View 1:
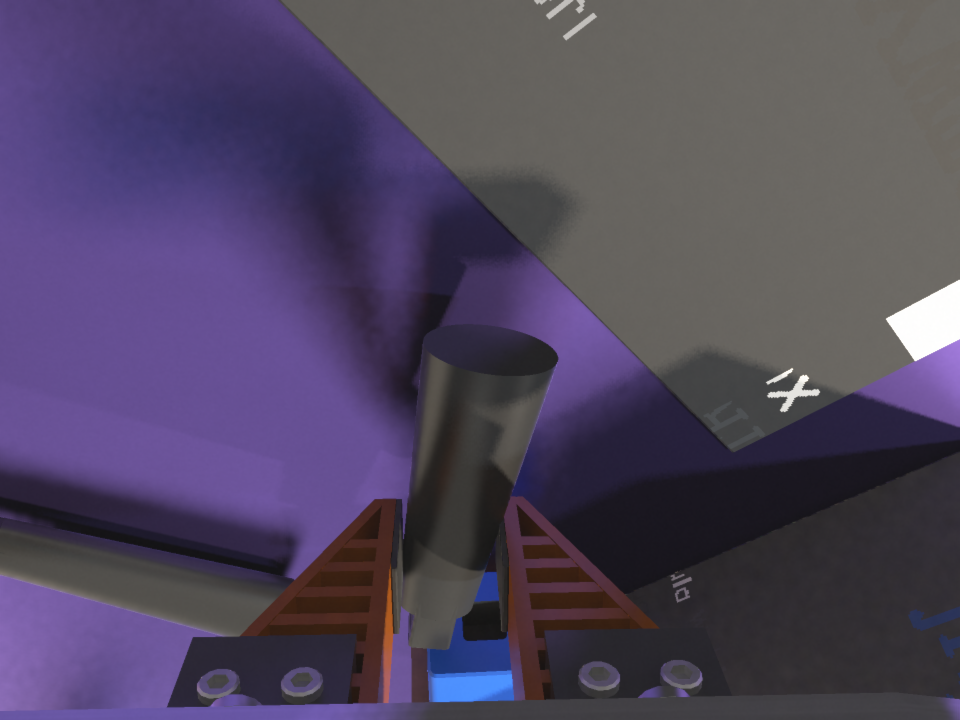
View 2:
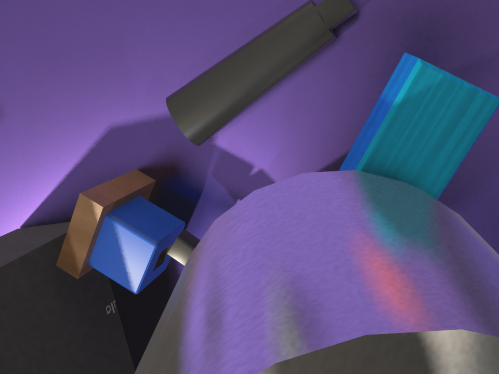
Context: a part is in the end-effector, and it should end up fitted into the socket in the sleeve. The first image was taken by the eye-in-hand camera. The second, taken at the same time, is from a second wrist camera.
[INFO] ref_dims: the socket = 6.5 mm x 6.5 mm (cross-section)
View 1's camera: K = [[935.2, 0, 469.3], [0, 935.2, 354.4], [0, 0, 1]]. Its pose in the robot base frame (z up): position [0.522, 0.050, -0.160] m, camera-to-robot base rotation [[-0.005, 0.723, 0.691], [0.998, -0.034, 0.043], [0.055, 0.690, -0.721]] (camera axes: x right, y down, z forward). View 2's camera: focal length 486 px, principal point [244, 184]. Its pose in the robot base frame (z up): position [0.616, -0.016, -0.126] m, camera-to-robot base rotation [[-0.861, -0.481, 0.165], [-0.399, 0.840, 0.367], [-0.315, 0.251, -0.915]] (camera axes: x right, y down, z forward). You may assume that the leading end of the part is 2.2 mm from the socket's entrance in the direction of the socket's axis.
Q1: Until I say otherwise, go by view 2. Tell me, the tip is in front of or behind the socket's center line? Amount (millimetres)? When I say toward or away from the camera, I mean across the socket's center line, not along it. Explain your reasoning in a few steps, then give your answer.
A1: View 2: tip at [175, 240], socket at [162, 257]
View 1: tip at [428, 632], socket at [484, 620]
Let g be the gap along the axis, d the offset away from view 2's camera, and s the offset downward in view 2
s ≈ -5.4 mm
In view 2 it looks 0.5 mm out along the axis: 0.97 g + 0.23 d = 0.5
In view 1 it looks -1.9 mm out along the axis: 0.51 g + 0.76 d - 0.4 s = -1.9
Solving: g = 2.1 mm, d = -6.8 mm
So: 6.8 mm in front
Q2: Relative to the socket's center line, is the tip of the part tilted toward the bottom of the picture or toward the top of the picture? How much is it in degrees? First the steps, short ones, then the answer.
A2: Tip at [175, 240]
10 mm back along its center line: [207, 263]
If it were straight, that would be at [208, 260]
The difference has a component of 2.8 px toward the bottom of the picture
At about 4.0 px/mm, that's 2.8 / 4.0 = 0.7 mm
Its back end leans asin(0.7 / 10) = 4° that way, so its tip points toward the top of the picture
So: 4° up
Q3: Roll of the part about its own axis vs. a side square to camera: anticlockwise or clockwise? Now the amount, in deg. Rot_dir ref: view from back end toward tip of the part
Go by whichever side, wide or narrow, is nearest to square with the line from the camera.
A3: 30° anticlockwise
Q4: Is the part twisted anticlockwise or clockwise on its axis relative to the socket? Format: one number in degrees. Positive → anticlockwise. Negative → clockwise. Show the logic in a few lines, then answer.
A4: Across its tip, its midline runs from [169, 249] to [181, 232]
Matched to the socket, that would run from [169, 249] to [180, 232]
So it's rolled about 2° clockwise
So: -2
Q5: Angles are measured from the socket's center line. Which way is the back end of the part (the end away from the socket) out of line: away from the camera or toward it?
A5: Away from the camera
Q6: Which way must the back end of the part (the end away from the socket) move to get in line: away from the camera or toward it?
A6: Toward it
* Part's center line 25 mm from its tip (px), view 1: [455, 510]
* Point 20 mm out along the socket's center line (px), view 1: [486, 541]
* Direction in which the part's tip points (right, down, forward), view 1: [-0.16, 0.80, 0.58]
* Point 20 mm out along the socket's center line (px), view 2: [226, 296]
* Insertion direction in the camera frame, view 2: [-0.86, -0.48, 0.16]
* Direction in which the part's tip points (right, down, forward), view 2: [-0.82, -0.58, -0.01]
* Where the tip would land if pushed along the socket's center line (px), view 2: [168, 236]
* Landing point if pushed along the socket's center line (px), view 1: [429, 639]
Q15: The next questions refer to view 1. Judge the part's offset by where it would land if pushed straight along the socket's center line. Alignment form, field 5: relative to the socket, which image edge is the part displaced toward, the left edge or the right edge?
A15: Left edge
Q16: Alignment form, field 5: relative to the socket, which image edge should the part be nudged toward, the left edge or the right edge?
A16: Right edge
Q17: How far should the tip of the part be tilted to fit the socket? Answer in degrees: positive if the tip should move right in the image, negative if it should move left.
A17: +9°
